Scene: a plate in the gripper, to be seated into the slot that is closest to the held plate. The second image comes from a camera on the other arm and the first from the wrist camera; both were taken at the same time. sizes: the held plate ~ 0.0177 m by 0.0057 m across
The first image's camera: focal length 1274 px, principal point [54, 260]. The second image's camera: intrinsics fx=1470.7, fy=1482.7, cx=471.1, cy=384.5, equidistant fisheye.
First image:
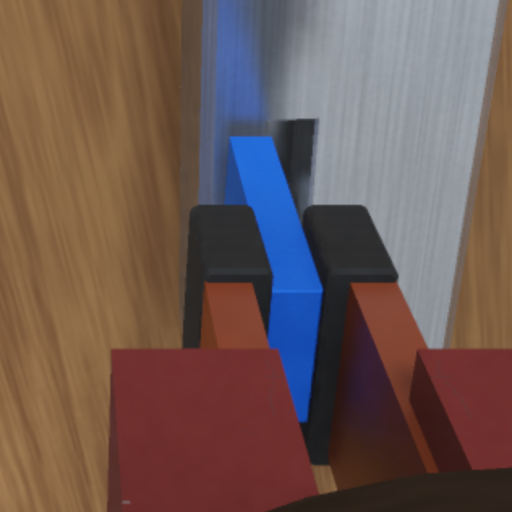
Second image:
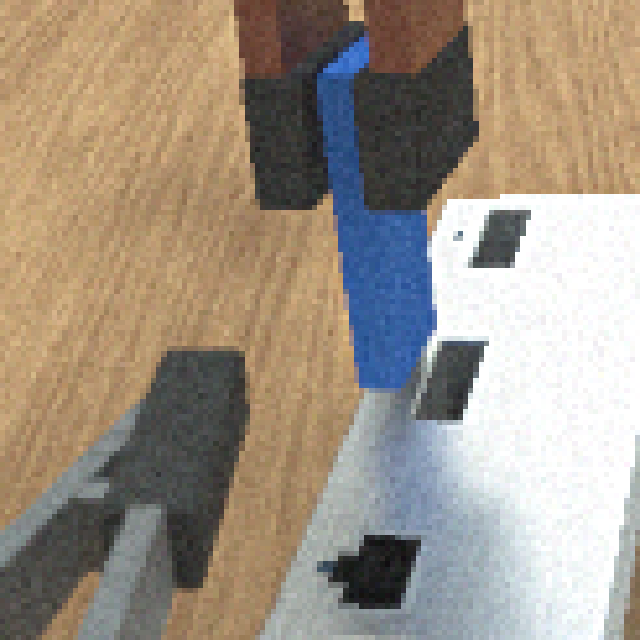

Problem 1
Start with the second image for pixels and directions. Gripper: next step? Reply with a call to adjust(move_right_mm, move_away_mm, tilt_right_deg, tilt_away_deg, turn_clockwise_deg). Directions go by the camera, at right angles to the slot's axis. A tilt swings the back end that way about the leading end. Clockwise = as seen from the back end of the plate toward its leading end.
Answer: adjust(6.2, -1.7, -2, -5, -3)

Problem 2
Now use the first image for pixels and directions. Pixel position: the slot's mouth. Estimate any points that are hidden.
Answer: [288, 179]

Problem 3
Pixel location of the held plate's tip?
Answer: [245, 193]

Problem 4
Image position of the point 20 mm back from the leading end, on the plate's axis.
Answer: [264, 264]

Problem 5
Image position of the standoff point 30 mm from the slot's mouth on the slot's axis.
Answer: [324, 307]

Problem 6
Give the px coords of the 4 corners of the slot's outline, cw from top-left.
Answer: [268, 123], [315, 121], [306, 232], [262, 234]

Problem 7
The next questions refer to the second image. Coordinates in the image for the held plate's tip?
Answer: [399, 358]

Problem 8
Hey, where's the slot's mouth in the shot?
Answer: [450, 377]

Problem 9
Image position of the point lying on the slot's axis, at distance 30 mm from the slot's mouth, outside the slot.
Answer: [422, 171]

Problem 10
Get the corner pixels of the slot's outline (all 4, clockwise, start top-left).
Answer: [441, 339], [486, 340], [460, 419], [411, 418]

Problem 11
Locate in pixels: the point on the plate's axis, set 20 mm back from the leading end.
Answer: [382, 216]

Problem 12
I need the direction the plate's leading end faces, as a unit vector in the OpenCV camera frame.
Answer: [0.09, 0.88, 0.47]

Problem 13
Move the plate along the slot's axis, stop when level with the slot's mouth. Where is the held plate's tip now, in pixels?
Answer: [402, 377]

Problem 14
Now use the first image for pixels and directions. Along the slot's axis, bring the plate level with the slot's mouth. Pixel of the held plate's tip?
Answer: [242, 182]
